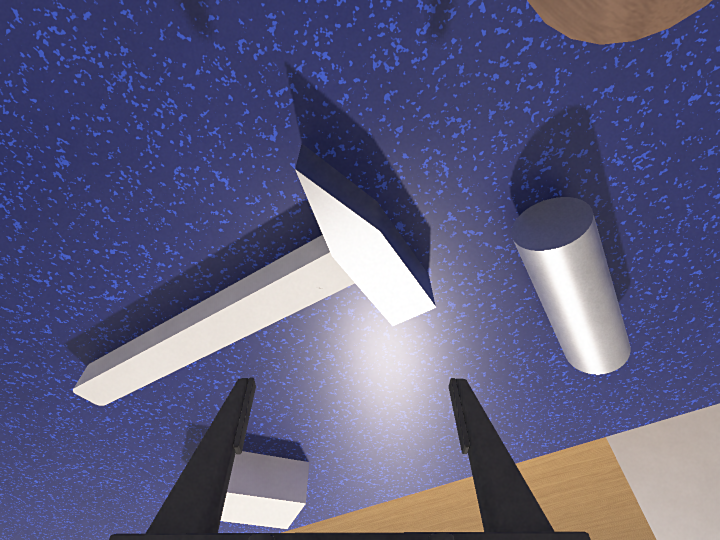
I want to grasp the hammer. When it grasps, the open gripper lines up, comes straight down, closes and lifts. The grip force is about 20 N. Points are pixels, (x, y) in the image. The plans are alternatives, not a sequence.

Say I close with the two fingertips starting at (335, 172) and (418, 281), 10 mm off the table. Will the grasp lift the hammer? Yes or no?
No

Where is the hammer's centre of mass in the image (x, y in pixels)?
(348, 262)

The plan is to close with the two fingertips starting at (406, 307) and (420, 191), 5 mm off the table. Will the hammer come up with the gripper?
No
